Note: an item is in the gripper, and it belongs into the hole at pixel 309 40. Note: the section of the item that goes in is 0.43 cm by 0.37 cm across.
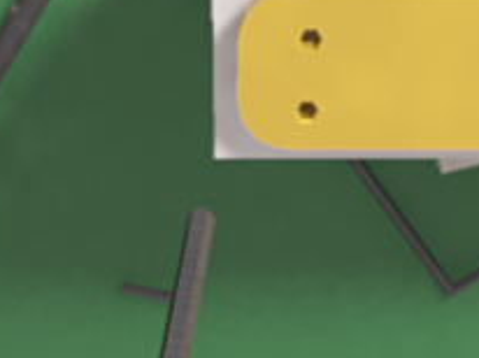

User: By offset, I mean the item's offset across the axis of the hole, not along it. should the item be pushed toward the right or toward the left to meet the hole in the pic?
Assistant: toward the right

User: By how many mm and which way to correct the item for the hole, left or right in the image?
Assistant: 20.9 mm right

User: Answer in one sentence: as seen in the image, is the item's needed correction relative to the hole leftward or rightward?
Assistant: Its needed correction is rightward.

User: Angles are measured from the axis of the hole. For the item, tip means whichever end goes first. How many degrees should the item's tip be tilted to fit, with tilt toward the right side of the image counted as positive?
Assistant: -6.8°

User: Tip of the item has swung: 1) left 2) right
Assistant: 2

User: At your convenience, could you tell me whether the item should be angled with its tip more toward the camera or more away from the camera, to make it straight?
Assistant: Away

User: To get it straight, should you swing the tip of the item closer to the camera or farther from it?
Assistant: farther

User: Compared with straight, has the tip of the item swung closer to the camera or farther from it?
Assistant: closer
